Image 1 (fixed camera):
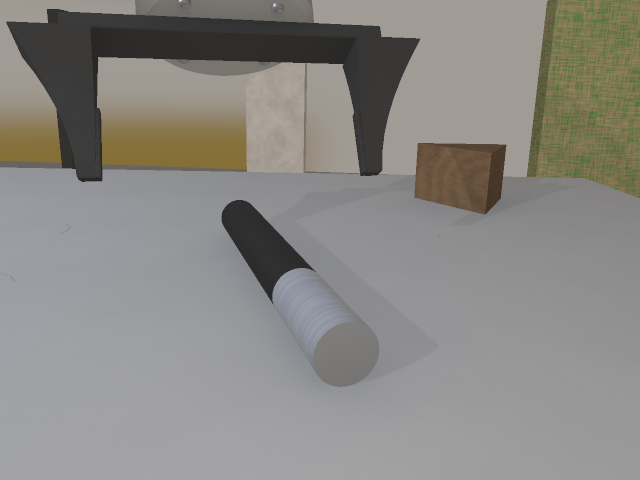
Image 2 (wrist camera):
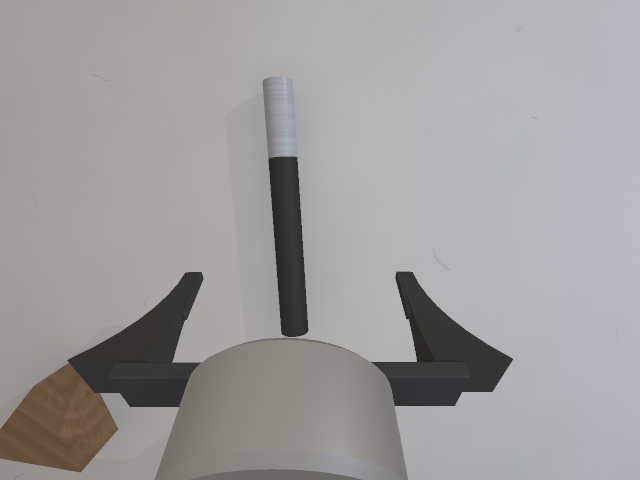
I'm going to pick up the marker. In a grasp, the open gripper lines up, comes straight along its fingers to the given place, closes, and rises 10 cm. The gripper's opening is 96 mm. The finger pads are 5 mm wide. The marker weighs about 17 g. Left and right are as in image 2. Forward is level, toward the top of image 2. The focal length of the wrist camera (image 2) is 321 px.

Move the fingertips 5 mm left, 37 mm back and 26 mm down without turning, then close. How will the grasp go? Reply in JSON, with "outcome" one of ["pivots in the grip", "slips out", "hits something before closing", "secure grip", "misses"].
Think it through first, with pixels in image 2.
Open fingertips: (213, 325) and (375, 325)
Their height above the table: 7 mm
Way in: clear.
The fingers overlap it by 9 mm from their tips.
Width at the pads: 15 mm
Once gripped, the pads press on it head-on.
Weight: about 17 g
Center of mass: (286, 212)
The pads can hold that.
Answer: {"outcome": "secure grip"}
